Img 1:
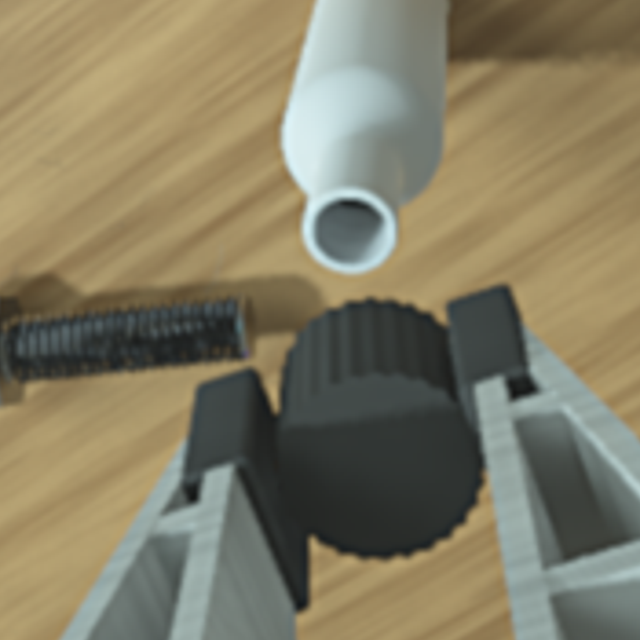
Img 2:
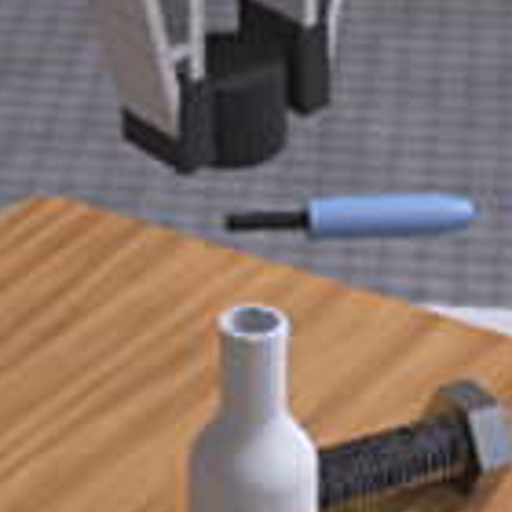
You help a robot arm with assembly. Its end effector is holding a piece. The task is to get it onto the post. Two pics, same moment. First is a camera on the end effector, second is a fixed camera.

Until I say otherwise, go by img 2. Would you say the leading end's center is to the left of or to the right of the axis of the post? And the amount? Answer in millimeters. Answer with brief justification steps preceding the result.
Leading end at (230, 139), post at (252, 321)
Gap along the axis ≈ 33.5 mm
Pushed straight on, it lands at (229, 330)
Its miss has a component of 22.9 px to the left
Scale that way ≈ 6.34 px/mm
Offset = 22.9 / 6.34 = 3.6 mm
Answer: 3.6 mm left
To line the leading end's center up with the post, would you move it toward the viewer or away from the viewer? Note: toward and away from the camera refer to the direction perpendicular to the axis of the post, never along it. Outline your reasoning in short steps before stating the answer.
Img 2: leading end at (230, 139), post at (252, 321)
Img 1: leading end at (375, 384), post at (350, 231)
Let g be the gap along the axis, d the offset away from img 2's camera, and s the offset to the right in img 2
s ≈ -3.6 mm
In img 2 it looks 27.6 mm out along the axis: 0.87 g + 0.49 d = 27.6
In img 1 it looks 13.5 mm out along the axis: 0.46 g + 0.86 d - 0.21 s = 13.5
Solving: g = 33.5 mm, d = -3.1 mm
Answer: away
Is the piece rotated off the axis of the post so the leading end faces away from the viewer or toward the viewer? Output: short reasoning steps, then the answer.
If it were straight, the piece would be seen about 64° from end-on
It's seen about 58° from end-on
Its back end leans 64 - 58 = 6° toward the viewer, so its leading end points away from the viewer
Answer: away
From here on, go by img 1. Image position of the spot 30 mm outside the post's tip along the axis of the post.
(329, 377)
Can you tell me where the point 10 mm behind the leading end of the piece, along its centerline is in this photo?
(378, 442)
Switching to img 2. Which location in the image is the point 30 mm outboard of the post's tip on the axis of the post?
(253, 151)
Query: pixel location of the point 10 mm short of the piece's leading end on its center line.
(226, 83)
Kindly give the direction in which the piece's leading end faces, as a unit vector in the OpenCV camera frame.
[0.08, 0.89, 0.45]
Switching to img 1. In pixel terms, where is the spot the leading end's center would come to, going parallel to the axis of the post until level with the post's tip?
(390, 219)
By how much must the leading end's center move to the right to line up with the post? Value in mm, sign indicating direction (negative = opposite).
-4.3
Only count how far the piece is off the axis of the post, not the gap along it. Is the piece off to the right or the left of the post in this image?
The right
